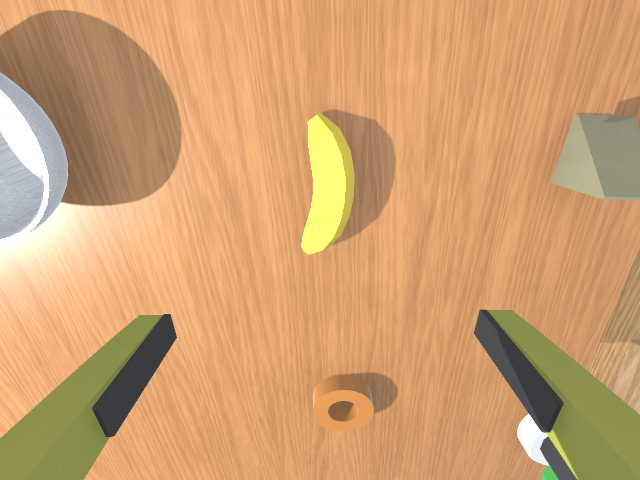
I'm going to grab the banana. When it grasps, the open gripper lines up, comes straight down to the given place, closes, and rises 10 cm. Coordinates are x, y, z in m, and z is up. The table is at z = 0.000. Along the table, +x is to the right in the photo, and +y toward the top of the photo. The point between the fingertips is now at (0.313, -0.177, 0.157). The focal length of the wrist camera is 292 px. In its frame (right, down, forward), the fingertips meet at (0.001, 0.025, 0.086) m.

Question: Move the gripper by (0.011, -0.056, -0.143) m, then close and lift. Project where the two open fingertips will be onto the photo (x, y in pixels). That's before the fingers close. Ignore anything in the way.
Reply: (280, 262) and (389, 260)

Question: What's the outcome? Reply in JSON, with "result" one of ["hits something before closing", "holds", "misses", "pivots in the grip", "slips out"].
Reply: {"result": "misses"}

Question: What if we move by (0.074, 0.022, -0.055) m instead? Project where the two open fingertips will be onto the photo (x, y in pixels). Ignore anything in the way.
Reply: (391, 202) and (597, 198)

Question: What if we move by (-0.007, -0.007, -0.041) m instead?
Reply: (205, 274) and (411, 271)

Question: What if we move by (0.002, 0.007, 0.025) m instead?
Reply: (125, 378) and (552, 373)

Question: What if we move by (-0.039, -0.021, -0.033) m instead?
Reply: (130, 312) and (337, 309)

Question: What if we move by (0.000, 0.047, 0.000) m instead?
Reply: (133, 163) and (520, 156)

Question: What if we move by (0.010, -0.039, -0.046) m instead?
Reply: (253, 324) and (434, 321)

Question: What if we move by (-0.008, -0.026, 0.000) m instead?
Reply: (164, 386) and (433, 383)

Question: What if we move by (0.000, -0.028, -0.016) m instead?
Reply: (208, 354) and (439, 351)
